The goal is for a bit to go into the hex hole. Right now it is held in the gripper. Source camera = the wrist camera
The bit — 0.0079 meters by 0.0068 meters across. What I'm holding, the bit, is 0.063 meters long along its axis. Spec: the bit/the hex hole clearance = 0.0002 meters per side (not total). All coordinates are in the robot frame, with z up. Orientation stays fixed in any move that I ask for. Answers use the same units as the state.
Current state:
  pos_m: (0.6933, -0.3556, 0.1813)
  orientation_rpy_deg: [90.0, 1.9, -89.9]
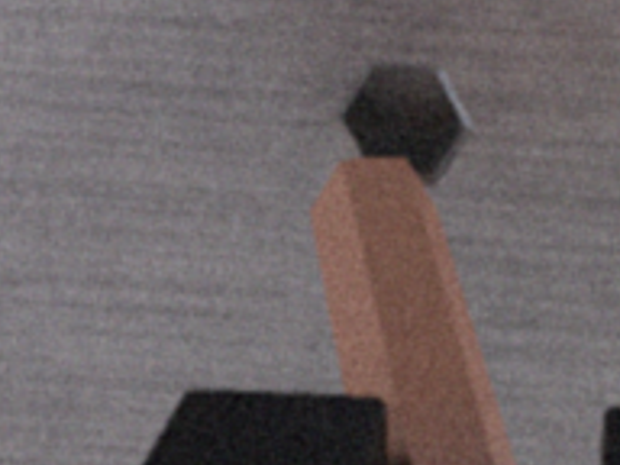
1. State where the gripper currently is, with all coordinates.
(0.6933, -0.3556, 0.1813)
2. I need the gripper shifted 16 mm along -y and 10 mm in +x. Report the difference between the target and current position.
(0.0100, -0.0160, 0.0000)
